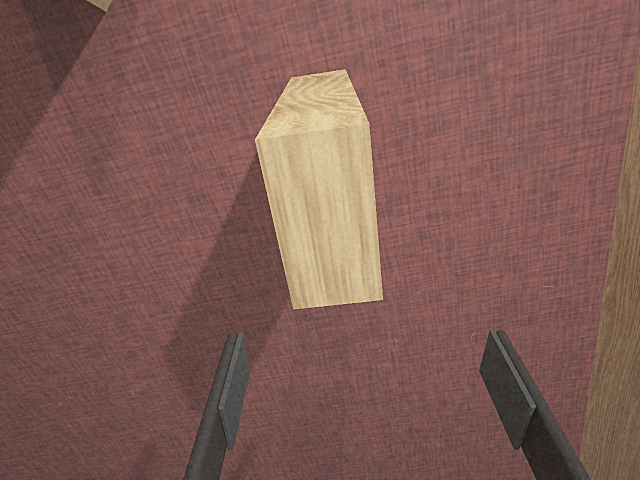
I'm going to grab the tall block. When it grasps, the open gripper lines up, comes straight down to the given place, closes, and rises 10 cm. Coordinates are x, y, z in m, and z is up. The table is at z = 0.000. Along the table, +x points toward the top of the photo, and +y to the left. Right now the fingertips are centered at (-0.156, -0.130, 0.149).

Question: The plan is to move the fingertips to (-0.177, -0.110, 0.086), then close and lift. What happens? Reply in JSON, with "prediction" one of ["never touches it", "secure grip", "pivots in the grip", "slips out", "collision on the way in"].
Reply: {"prediction": "never touches it"}

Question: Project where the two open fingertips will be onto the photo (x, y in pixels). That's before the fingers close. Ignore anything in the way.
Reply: (231, 280) and (377, 278)

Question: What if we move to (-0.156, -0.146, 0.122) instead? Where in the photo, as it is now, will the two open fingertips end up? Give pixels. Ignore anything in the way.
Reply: (305, 293) and (499, 291)

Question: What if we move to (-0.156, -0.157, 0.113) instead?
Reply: (339, 277) and (522, 274)

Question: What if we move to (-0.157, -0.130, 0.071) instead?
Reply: (277, 226) and (421, 223)

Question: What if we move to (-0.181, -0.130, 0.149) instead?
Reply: (254, 409) and (466, 408)
